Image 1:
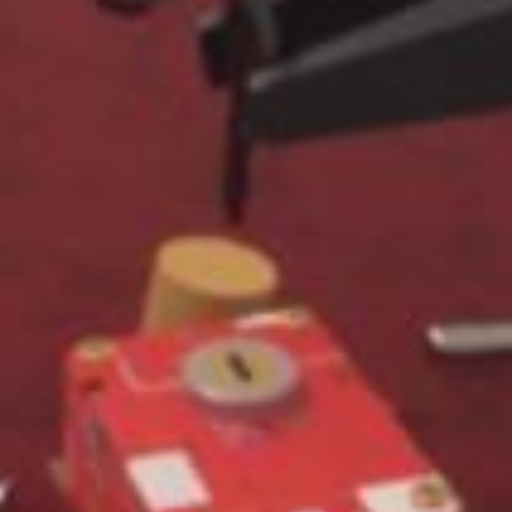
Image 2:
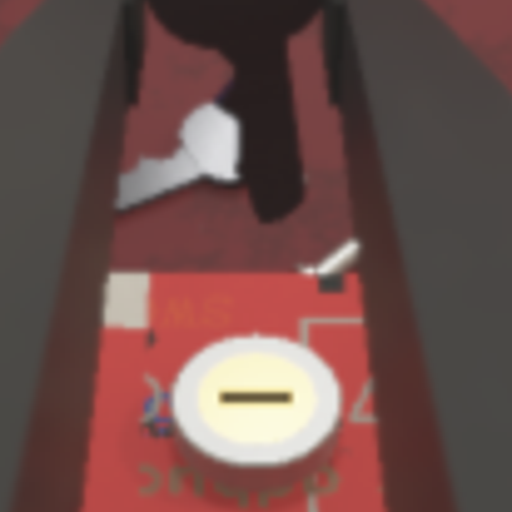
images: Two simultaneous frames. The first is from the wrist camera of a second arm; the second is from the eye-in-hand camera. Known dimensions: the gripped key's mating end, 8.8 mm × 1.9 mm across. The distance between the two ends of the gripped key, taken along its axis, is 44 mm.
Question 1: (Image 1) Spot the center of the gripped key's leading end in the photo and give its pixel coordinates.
[234, 222]
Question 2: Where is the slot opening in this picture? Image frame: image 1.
[239, 368]
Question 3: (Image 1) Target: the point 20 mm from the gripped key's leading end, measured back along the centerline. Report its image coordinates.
[242, 126]
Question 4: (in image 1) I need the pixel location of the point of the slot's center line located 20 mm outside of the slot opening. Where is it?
[247, 276]
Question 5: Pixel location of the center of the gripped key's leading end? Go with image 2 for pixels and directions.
[270, 217]
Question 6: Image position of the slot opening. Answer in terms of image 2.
[256, 397]
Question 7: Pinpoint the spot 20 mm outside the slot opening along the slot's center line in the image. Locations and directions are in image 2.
[258, 297]
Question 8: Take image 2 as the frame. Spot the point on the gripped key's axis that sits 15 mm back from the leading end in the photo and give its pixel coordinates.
[255, 116]
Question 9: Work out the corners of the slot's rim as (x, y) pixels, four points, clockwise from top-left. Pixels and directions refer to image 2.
[219, 390], [293, 389], [293, 404], [219, 405]
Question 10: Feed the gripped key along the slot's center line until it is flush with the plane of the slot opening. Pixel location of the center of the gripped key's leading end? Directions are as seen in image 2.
[266, 379]
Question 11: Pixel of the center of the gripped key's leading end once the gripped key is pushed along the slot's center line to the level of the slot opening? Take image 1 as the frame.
[222, 367]
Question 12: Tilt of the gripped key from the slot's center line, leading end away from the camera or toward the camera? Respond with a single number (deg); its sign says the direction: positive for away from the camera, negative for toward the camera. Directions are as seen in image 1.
8
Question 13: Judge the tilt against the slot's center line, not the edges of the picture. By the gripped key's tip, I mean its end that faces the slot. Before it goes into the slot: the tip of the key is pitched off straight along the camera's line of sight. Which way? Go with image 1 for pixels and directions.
Away from the lens
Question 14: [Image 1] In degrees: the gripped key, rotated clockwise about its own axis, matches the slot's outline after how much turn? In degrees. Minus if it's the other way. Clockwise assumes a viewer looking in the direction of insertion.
0
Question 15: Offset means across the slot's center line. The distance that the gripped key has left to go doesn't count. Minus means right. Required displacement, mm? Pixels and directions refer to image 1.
-3.3 mm
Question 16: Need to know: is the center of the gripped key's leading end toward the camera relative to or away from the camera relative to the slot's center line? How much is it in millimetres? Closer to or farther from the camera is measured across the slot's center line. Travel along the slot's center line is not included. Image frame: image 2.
away, 3.0 mm
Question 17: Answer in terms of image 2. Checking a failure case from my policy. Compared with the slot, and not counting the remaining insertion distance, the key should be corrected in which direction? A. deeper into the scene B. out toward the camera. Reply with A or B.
B
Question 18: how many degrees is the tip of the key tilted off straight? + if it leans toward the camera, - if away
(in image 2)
+3°
